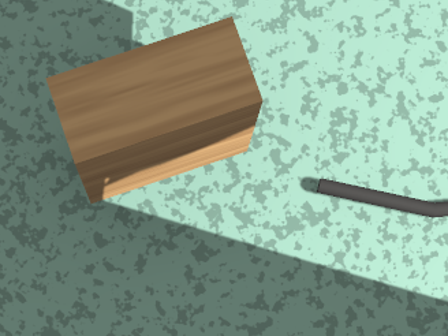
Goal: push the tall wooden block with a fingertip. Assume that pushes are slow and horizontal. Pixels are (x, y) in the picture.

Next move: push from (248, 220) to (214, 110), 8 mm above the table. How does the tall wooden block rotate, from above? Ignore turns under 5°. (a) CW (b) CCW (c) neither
b

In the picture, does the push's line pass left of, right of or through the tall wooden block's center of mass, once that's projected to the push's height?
Right of it

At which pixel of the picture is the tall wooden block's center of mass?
(155, 118)

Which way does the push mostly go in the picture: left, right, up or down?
up
